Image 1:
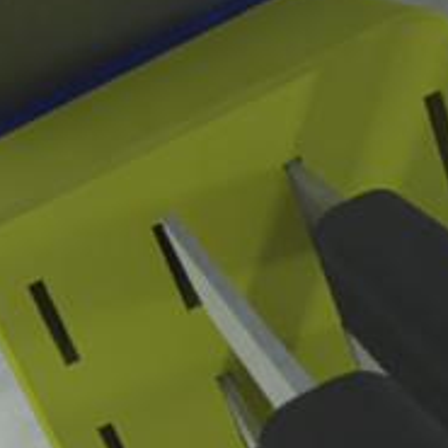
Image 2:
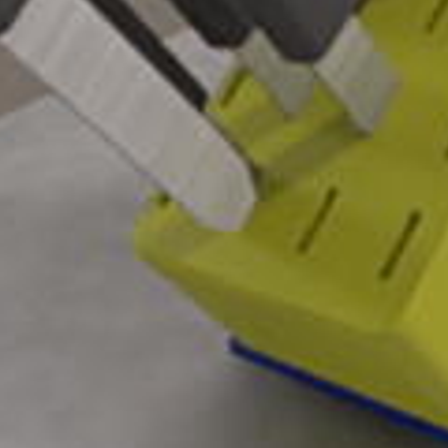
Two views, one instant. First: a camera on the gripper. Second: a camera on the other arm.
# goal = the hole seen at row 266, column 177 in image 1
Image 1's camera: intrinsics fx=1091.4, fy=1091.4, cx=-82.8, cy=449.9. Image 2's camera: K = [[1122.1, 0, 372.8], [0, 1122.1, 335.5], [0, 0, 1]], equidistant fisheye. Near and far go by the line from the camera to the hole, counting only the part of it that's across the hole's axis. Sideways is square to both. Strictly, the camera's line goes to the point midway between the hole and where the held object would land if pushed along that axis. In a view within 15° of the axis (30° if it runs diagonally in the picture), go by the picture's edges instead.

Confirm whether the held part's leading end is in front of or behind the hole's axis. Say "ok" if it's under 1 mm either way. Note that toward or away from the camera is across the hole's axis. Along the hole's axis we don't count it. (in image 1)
in front
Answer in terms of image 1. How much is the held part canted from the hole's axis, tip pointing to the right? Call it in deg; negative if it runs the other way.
-2
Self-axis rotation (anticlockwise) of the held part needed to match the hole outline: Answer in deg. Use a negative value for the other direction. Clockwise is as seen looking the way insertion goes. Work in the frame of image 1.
-3
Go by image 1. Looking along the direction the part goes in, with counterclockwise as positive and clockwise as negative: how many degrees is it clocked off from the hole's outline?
3°
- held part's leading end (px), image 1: (177, 246)
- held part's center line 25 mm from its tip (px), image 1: (221, 304)
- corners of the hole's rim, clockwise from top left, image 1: (151, 226), (167, 219), (203, 304), (187, 311)
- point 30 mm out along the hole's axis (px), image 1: (218, 335)
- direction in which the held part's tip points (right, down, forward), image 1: [0.00, -0.45, 0.90]
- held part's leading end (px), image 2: (245, 214)
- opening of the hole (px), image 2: (317, 219)
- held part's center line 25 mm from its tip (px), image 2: (172, 144)
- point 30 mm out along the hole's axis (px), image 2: (244, 141)
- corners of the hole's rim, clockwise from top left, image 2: (330, 186), (339, 189), (303, 253), (294, 250)
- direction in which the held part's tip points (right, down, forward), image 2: [0.44, 0.42, 0.79]
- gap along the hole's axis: 19.3 mm
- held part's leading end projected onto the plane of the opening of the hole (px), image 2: (293, 261)
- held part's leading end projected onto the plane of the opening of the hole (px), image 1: (154, 209)
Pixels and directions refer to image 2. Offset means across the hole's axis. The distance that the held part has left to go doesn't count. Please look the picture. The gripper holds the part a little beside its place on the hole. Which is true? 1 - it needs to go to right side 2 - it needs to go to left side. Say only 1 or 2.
1
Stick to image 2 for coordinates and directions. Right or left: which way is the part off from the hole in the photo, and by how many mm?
Left, 9.5 mm
